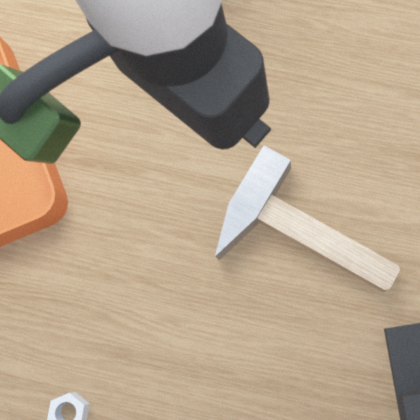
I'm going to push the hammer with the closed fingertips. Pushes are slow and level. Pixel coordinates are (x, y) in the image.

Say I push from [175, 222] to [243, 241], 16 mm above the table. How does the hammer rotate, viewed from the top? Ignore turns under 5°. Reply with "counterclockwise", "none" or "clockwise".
counterclockwise
